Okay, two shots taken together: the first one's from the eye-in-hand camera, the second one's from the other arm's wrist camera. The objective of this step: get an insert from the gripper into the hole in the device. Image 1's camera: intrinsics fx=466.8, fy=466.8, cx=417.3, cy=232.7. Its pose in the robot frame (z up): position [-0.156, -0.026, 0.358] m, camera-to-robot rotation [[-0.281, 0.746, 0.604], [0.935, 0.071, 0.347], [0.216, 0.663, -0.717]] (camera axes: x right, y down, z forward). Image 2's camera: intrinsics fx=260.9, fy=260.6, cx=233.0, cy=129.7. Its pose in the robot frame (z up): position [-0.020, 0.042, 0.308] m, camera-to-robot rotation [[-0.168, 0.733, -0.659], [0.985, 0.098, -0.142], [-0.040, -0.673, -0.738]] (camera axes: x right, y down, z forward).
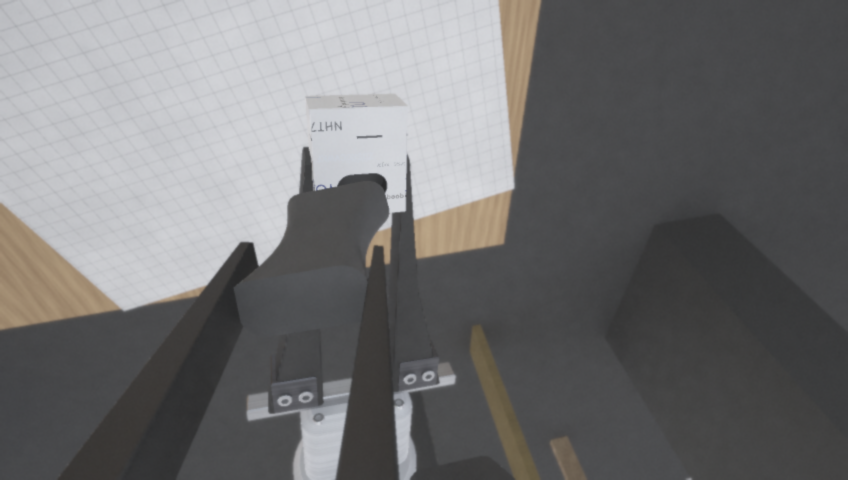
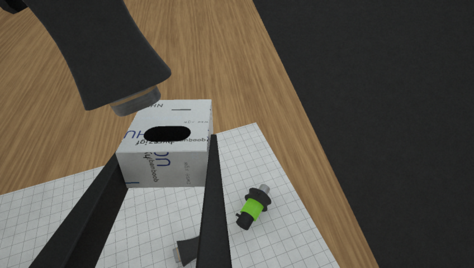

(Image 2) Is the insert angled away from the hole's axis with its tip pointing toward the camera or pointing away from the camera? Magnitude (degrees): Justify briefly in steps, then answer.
If it were straight, the insert would be seen about 63° from end-on
It's seen about 70° from end-on
Its tail end leans 70 - 63 = 7° away from the camera, so its tip points toward the camera
=> toward, 7 deg
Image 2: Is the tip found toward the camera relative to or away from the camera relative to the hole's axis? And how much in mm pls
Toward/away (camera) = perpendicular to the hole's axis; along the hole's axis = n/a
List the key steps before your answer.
Image 2: tip at (139, 105), hole at (167, 133)
Image 1: tip at (342, 200), hole at (362, 187)
Let g be the gap along the axis, d the offset away from image 2's camera, and s the offset to the right in image 2
s ≈ -6.9 mm
In image 2 it looks 10.4 mm out along the axis: 0.83 g + 0.56 d + 0.03 s = 10.4
In image 1 it looks 1.0 mm out along the axis: 0.43 g - 0.9 d + 0.03 s = 1.0
Solving: g = 10.3 mm, d = 3.6 mm
=> away, 3.6 mm
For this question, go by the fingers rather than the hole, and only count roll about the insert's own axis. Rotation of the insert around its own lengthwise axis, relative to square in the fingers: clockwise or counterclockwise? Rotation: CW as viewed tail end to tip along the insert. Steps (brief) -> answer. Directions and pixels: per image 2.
Across its tip, its midline runs from (118, 113) to (160, 96)
Square in the fingers, that would run from (119, 111) to (160, 99)
So it's rolled about 13° counterclockwise
=> counterclockwise
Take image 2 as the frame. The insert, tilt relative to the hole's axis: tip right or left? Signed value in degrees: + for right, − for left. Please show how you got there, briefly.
Tip at (139, 105)
30 mm back along its center line: (82, 8)
If it were straight, that would be at (115, 2)
The difference has a component of 34.9 px left
At about 4.22 px/mm, that's 34.9 / 4.22 = 8.3 mm
Its tail end leans asin(8.3 / 30) = 16° that way, so its tip points right
=> 16
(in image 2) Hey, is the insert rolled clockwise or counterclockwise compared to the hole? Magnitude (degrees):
counterclockwise, 14 deg
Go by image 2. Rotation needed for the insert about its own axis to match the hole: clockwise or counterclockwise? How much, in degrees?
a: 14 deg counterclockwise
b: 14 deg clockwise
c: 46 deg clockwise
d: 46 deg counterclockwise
b
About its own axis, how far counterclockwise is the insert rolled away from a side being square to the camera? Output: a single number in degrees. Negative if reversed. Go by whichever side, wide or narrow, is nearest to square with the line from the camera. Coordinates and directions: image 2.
-14
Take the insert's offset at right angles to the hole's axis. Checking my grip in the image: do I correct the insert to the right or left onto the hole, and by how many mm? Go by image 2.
Right, 6.9 mm
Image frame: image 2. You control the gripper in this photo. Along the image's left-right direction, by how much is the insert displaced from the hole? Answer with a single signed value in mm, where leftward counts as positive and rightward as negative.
+6.9 mm
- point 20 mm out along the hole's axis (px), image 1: (375, 216)
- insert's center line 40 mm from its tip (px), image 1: (311, 279)
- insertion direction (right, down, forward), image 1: [-0.27, -0.48, 0.84]
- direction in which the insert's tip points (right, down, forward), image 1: [0.02, -0.48, 0.88]
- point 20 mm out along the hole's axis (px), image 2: (157, 78)
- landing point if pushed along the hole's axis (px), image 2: (145, 131)
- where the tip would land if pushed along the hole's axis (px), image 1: (337, 186)
